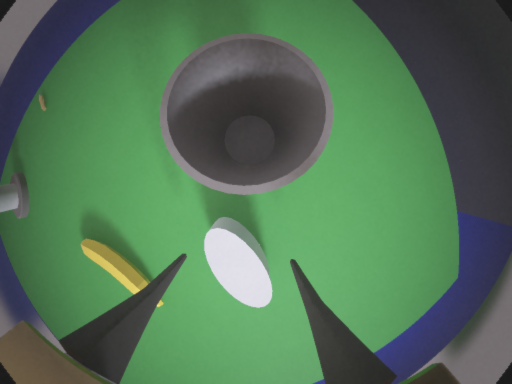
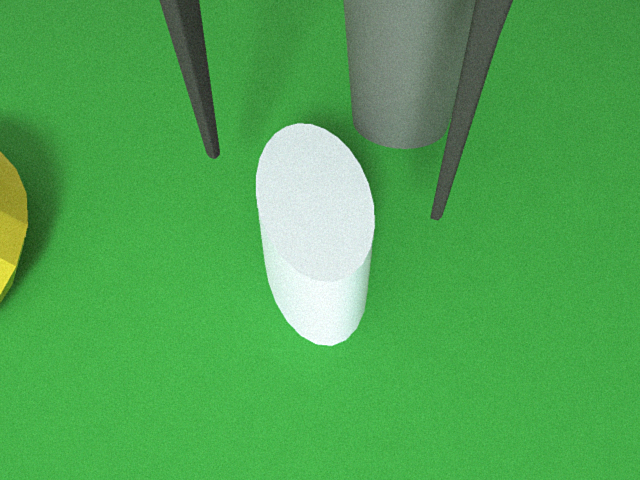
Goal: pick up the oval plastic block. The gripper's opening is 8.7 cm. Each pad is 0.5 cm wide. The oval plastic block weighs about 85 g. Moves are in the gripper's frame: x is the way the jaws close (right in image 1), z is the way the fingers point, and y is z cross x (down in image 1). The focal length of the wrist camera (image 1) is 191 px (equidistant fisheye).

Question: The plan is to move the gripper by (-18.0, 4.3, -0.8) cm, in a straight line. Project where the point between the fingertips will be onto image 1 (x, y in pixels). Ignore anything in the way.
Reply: (84, 272)

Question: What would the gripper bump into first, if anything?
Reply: The oval plastic block
